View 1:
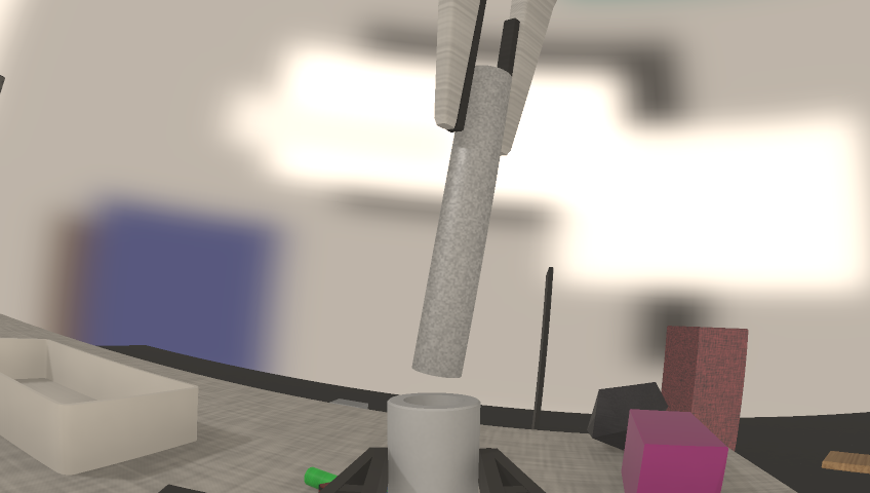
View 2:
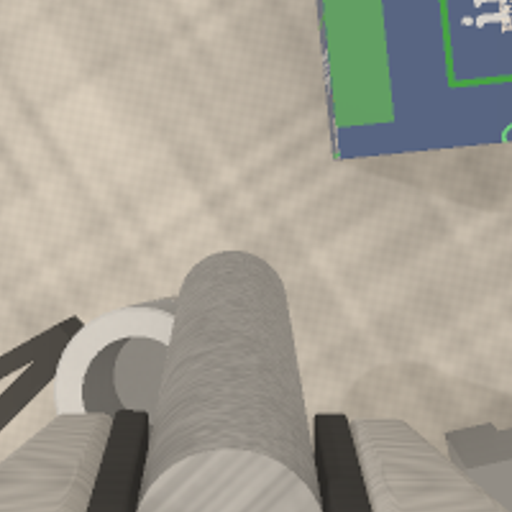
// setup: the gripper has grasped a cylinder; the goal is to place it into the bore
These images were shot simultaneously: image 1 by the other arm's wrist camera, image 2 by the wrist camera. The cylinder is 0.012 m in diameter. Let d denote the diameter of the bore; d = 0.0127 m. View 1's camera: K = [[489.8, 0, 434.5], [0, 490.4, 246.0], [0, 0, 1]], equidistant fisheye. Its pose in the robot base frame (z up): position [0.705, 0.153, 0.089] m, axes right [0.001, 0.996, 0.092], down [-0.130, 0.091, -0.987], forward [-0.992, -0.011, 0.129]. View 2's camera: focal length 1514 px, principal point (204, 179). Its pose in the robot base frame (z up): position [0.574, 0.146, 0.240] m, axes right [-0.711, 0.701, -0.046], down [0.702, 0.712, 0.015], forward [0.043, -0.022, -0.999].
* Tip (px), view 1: (436, 371)
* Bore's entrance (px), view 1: (433, 400)
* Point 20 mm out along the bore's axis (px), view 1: (434, 304)
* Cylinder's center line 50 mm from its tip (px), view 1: (473, 166)
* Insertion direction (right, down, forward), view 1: [-0.01, 0.99, -0.13]
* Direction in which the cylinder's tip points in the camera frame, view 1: [-0.18, 0.98, -0.08]
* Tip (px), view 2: (232, 304)
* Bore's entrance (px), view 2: (137, 392)
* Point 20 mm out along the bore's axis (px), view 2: (107, 411)
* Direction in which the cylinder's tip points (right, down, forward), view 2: [0.02, -0.11, 0.99]
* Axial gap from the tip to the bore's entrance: 4.1 mm
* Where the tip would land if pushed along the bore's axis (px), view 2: (235, 302)
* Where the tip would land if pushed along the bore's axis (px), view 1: (436, 388)
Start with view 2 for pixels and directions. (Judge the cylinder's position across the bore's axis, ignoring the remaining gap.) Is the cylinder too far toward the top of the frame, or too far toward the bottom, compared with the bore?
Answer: Too far toward the top
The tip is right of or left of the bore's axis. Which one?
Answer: Right
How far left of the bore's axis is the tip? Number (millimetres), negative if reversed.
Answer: -11.2
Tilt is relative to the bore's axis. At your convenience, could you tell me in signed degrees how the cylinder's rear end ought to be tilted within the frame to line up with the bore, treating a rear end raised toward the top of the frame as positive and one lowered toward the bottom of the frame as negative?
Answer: +9.1°
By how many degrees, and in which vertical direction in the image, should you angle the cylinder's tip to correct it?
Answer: 9.1° down
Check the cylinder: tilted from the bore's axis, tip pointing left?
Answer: Yes
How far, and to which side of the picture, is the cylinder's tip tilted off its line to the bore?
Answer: 4.8° to the left
